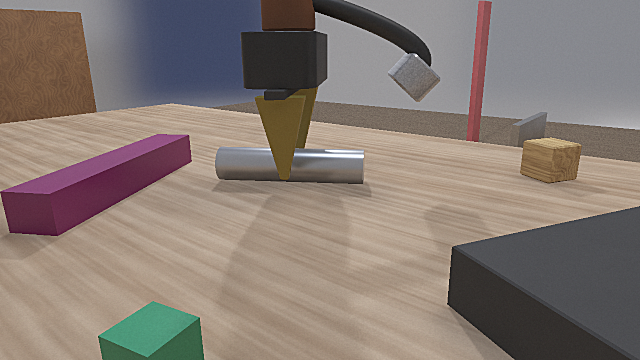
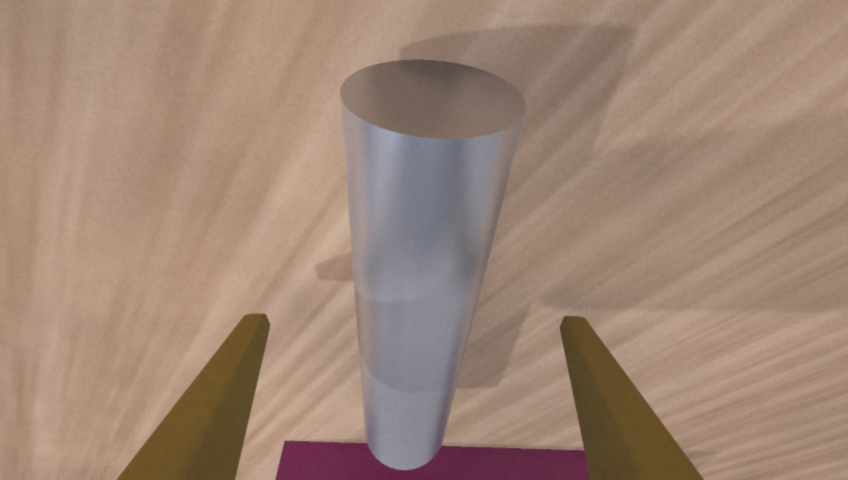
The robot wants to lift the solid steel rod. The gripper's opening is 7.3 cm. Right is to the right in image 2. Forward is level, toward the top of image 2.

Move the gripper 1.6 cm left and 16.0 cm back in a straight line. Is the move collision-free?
No
